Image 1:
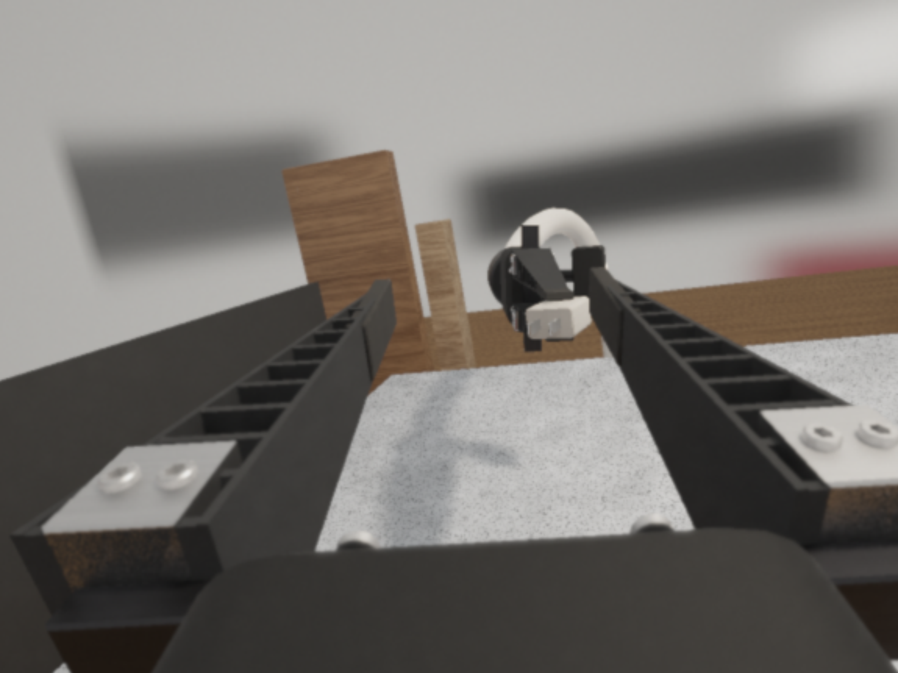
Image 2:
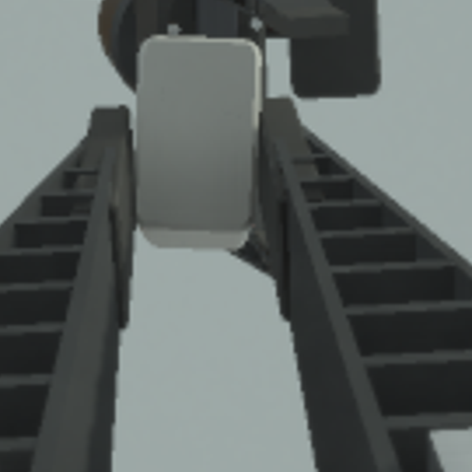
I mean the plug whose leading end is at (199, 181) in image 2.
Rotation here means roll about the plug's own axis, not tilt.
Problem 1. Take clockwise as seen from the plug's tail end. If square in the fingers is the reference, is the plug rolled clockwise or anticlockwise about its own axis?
Clockwise

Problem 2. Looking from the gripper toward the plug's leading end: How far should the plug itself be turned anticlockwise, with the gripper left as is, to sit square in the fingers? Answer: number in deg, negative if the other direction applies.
+6

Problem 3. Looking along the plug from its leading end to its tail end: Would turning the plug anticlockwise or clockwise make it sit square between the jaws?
Clockwise
